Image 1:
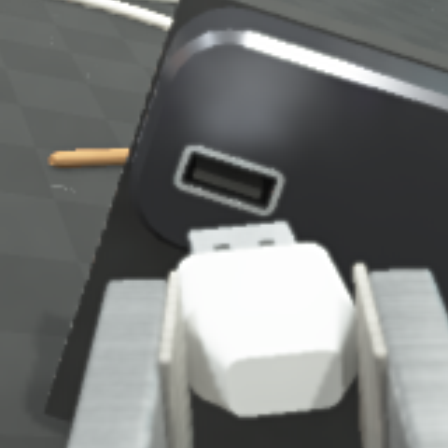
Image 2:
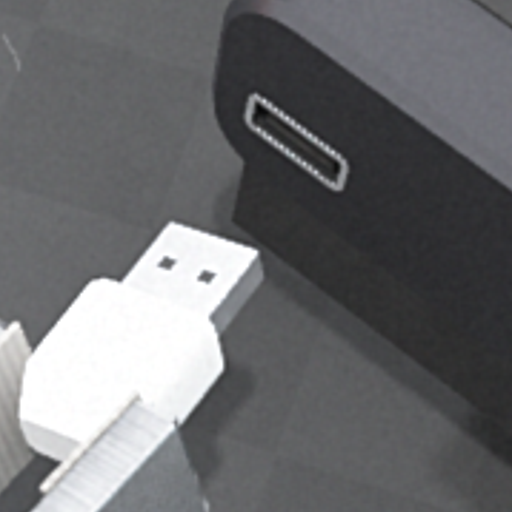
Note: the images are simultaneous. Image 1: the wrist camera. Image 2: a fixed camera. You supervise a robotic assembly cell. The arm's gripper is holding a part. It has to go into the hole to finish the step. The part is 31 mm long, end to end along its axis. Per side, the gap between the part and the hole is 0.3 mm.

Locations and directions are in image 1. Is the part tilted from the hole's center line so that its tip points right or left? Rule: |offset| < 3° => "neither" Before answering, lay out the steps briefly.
Tip at [239, 243]
30 mm back along its center line: [282, 374]
If it were straight, that would be at [239, 392]
The difference has a component of 42.2 px right
At about 10.78 px/mm, that's 42.2 / 10.78 = 3.9 mm
Its tail end leans asin(3.9 / 30) = 7° that way, so its tip points left
So: left
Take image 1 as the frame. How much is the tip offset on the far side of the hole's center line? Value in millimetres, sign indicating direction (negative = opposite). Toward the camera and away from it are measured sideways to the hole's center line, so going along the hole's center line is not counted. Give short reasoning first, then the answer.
Image 1: tip at [239, 243], hole at [229, 180]
Image 2: tip at [217, 249], hole at [295, 143]
Let g be the gap along the axis, d the offset away from image 1's camera, and s the offset to the right in image 1
s ≈ 1.3 mm
In image 1 it looks 7.5 mm out along the axis: 0.4 g + 0.92 d - 0.01 s = 7.5
In image 2 it looks 14.2 mm out along the axis: 0.88 g + 0.39 d - 0.26 s = 14.2
Solving: g = 16.0 mm, d = 1.2 mm
So: 1.2
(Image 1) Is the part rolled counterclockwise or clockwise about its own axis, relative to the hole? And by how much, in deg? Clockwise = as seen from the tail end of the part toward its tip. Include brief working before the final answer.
Across its tip, its midline runs from [190, 248] to [287, 238]
Matched to the hole, that would run from [192, 230] to [285, 256]
So it's rolled about 22° counterclockwise
So: 22° counterclockwise
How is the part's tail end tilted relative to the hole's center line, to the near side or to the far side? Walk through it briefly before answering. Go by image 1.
Tip at [239, 243]
30 mm back along its center line: [282, 374]
If it were straight, that would be at [239, 392]
The difference has a component of 16.5 px to the near side
At about 9.52 px/mm, that's 16.5 / 9.52 = 1.7 mm
Its tail end leans asin(1.7 / 30) = 3° that way, so its tip points to the far side
So: near side
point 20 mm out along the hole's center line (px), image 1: [227, 248]
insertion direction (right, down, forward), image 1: [0.07, -0.23, 0.97]
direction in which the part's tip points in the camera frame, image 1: [-0.06, -0.17, 0.98]
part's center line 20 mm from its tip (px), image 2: [119, 373]
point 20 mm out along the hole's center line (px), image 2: [183, 261]
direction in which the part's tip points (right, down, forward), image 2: [0.58, -0.75, 0.32]
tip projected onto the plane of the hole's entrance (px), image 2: [306, 155]
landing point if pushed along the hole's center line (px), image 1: [238, 189]
